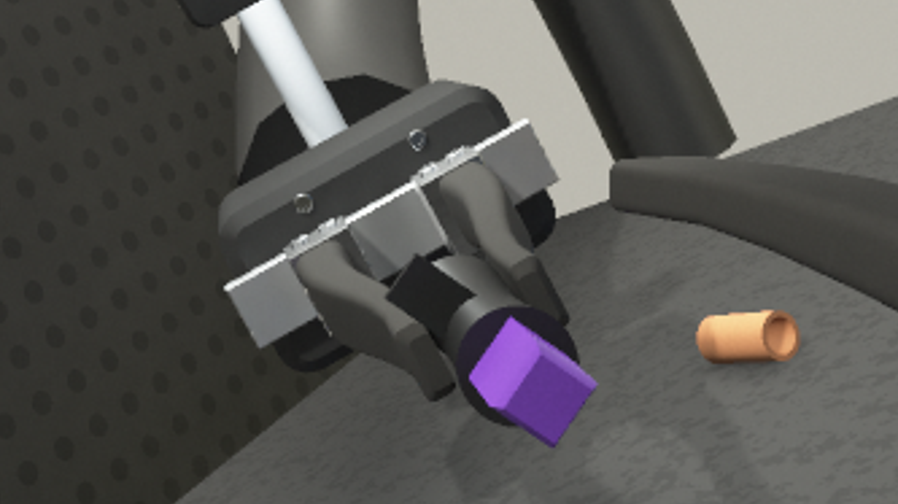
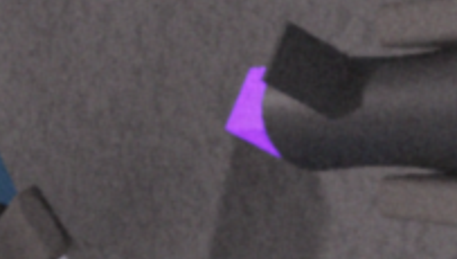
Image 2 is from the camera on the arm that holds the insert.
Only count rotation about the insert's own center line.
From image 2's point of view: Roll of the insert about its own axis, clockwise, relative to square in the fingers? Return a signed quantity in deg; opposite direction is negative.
26

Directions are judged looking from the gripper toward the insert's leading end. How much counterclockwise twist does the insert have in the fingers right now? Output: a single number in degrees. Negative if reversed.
-26

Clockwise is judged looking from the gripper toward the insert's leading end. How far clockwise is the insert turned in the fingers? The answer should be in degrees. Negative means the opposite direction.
26

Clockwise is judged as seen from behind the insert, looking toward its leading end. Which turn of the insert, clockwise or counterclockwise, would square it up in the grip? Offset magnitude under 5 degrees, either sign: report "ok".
Counterclockwise
